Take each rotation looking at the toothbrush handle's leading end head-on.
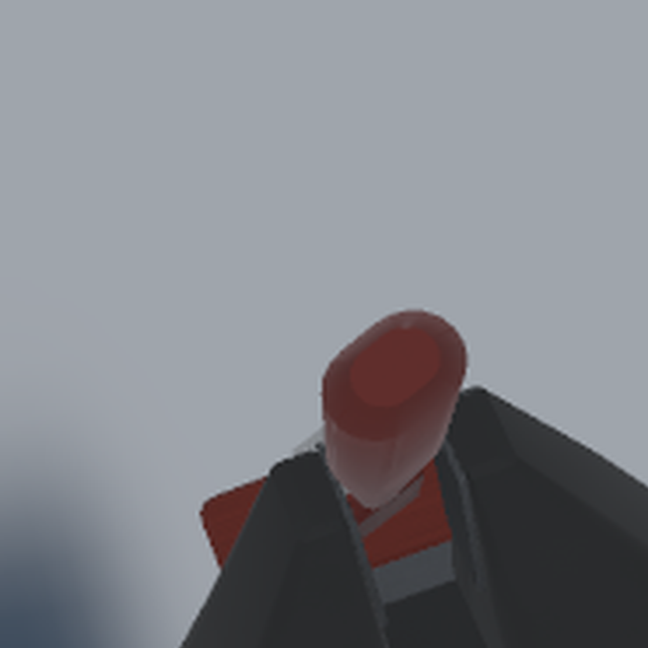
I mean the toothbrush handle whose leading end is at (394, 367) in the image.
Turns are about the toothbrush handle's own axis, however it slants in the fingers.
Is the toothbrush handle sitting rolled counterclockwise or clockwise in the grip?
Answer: Counterclockwise
